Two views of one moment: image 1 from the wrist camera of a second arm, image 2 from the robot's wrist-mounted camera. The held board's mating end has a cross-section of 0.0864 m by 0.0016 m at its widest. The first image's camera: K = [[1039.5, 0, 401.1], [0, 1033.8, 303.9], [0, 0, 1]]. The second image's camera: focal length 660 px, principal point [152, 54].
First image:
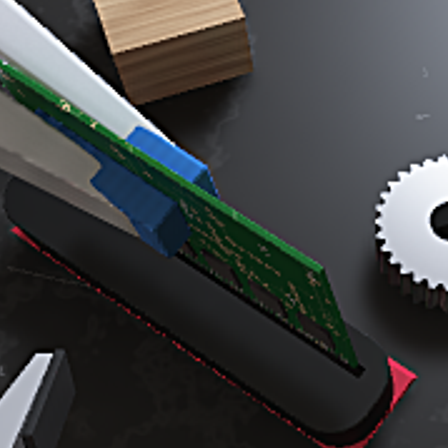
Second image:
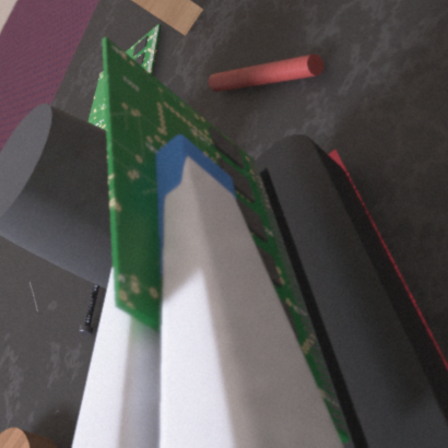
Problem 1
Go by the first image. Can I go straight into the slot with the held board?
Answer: Yes. It's lined up and straight, so slide it straight in.
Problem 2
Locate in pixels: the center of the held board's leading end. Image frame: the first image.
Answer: [218, 274]
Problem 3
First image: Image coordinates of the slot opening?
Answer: [225, 282]
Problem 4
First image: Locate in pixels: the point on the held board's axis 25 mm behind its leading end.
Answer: [194, 235]
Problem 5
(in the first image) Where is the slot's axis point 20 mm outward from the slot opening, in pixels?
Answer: [206, 252]
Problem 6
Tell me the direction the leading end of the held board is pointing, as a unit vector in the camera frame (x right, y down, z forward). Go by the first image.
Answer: [0.06, 0.34, 0.94]
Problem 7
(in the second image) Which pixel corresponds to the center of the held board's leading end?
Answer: [289, 270]
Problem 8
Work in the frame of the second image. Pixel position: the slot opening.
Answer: [302, 281]
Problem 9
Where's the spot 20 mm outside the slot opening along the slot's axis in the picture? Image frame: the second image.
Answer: [254, 245]
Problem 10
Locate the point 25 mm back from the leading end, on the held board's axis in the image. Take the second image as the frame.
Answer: [225, 222]
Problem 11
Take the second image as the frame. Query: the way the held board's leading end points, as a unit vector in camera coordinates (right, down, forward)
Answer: [0.69, 0.59, 0.42]
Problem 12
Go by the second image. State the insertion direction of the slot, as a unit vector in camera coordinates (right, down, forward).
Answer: [0.69, 0.59, 0.42]
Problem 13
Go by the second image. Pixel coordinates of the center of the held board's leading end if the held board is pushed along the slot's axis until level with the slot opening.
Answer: [303, 281]
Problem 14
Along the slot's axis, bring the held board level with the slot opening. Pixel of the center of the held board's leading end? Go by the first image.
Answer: [224, 283]
